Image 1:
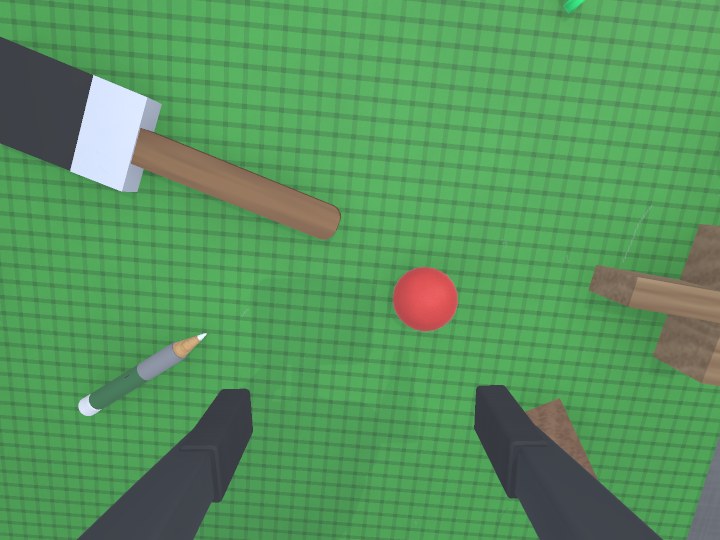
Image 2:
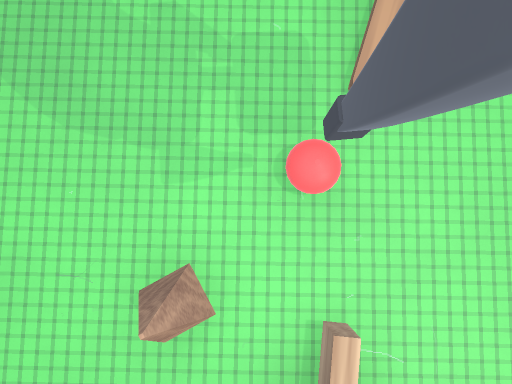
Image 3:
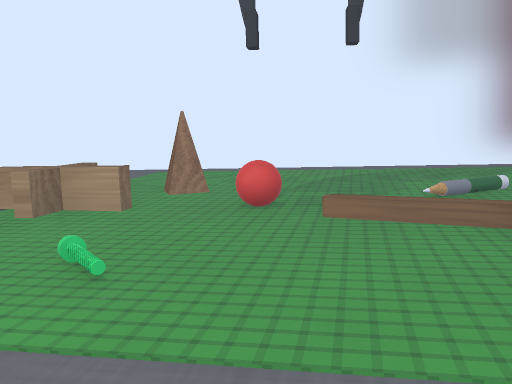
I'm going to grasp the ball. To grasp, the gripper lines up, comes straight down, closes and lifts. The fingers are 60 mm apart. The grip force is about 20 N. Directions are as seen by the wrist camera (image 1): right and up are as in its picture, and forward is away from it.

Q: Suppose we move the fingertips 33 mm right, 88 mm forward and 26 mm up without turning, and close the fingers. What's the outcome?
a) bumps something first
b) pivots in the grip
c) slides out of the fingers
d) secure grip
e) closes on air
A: d
